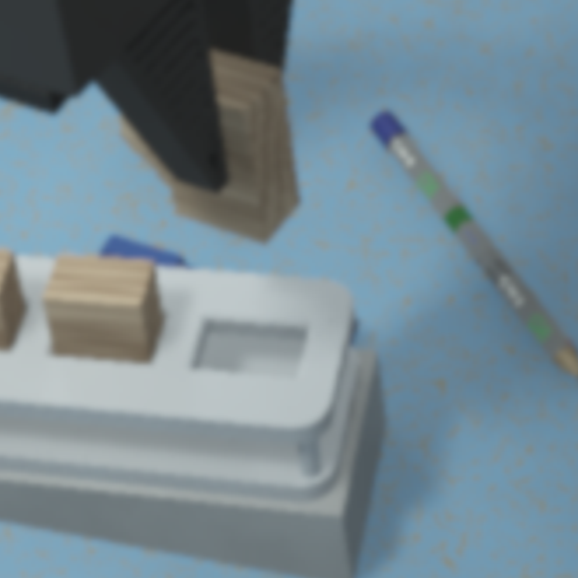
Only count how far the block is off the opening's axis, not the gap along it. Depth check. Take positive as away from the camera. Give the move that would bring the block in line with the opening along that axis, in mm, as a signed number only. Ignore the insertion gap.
-4.7
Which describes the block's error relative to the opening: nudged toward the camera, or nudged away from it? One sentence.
It's nudged away from the camera.
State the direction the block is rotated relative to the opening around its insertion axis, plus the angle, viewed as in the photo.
clockwise, 21°
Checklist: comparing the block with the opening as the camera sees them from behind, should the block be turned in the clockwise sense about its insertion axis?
No
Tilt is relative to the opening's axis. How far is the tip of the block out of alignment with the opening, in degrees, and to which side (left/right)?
2 degrees, right
